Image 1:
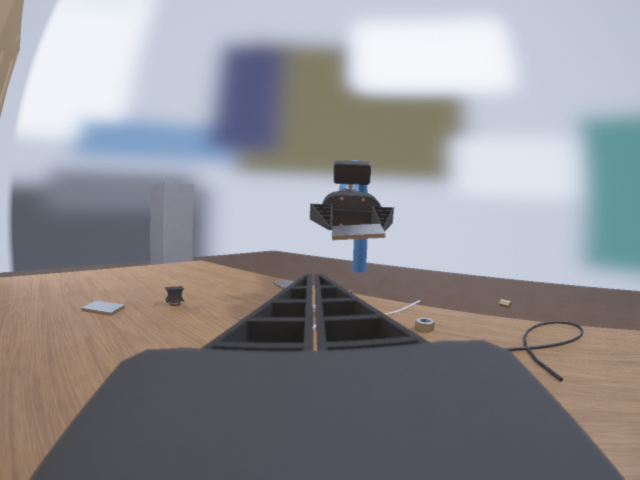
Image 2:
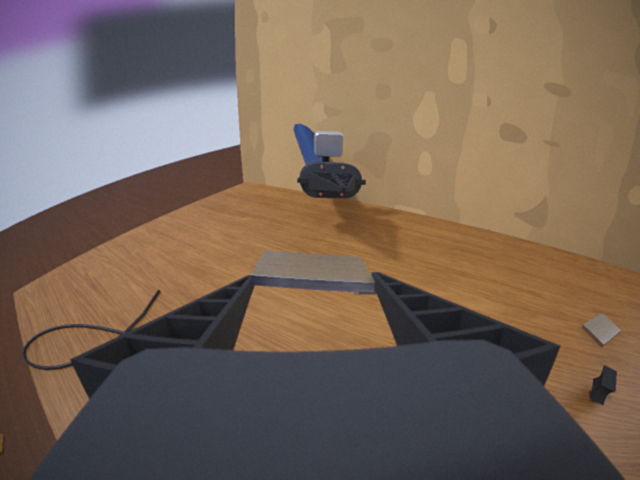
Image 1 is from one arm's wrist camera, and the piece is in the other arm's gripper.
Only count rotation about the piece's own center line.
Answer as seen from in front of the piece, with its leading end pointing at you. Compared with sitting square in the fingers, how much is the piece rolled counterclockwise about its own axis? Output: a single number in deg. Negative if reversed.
5

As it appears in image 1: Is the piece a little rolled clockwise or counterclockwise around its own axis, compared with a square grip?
Counterclockwise

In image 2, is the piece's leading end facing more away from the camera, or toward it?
Away

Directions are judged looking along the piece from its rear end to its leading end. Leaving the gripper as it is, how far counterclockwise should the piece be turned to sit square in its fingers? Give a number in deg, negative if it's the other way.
5

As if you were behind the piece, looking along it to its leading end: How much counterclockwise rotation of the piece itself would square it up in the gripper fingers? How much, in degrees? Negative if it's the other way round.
5
